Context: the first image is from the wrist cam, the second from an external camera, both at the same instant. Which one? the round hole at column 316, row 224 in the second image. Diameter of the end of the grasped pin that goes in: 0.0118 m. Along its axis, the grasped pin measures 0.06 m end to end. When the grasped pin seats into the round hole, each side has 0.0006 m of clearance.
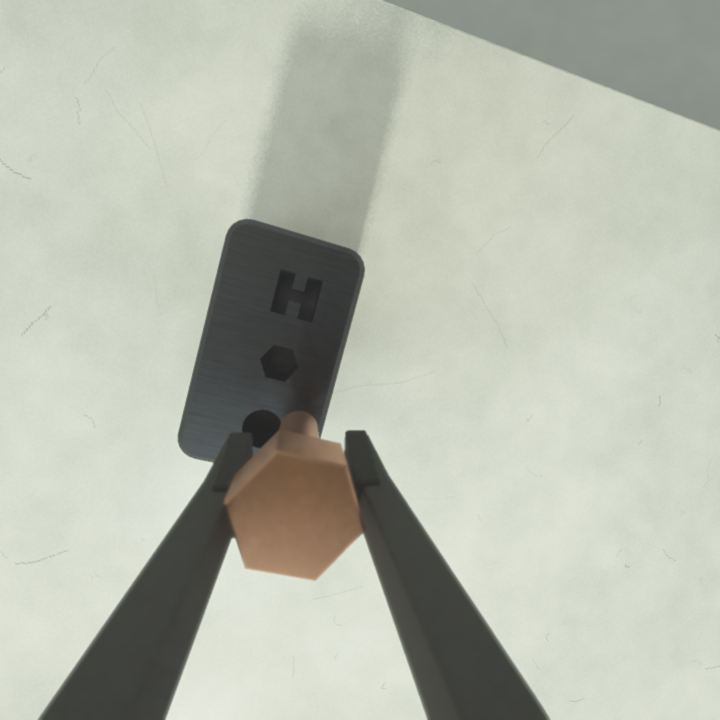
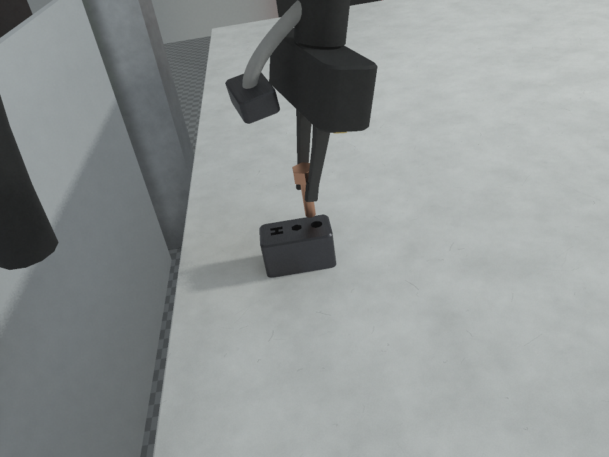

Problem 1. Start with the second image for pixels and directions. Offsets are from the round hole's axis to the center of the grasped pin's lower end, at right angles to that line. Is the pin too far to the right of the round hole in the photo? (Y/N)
N
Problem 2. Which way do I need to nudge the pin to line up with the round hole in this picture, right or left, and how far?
Right, 4.9 mm
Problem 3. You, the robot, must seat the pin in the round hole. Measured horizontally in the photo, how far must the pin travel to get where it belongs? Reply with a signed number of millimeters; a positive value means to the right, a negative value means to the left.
+4.9 mm
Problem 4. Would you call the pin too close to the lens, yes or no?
No
